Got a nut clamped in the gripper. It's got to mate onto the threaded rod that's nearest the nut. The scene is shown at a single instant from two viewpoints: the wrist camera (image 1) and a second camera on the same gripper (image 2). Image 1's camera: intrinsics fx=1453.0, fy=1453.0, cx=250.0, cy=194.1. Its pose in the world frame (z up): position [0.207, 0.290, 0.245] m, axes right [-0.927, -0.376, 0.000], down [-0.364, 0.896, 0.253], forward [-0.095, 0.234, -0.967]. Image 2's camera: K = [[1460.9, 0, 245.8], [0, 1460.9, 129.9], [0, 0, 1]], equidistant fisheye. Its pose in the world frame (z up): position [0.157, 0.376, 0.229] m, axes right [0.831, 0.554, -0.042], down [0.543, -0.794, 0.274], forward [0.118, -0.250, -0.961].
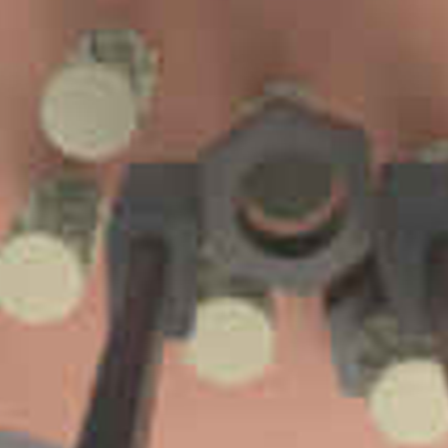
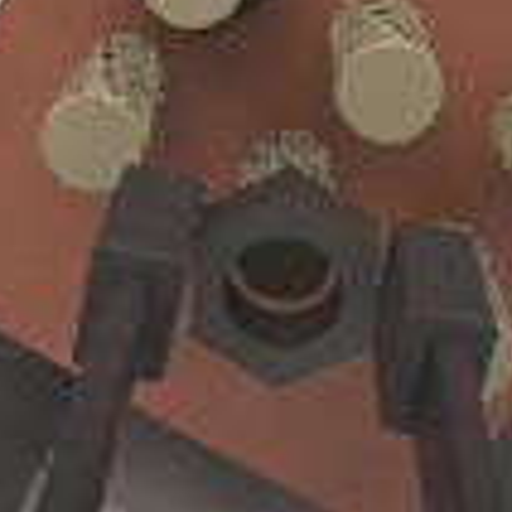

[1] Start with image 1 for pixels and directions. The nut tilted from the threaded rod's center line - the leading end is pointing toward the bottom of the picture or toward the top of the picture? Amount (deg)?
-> 0°
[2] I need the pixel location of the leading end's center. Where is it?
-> x=288, y=183
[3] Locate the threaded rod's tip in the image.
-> x=288, y=178
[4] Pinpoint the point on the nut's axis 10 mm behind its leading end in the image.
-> x=290, y=205
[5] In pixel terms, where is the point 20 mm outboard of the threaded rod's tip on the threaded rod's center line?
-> x=292, y=224
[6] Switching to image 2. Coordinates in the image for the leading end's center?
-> x=285, y=258
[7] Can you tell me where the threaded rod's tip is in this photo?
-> x=284, y=255
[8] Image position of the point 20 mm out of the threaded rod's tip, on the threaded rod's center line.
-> x=281, y=327
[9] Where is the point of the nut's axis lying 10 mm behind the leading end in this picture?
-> x=283, y=293
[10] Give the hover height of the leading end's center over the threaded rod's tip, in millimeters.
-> 1.5 mm
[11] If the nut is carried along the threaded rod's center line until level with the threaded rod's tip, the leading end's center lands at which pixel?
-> x=285, y=254
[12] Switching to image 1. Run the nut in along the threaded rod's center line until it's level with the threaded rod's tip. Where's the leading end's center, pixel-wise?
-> x=287, y=180
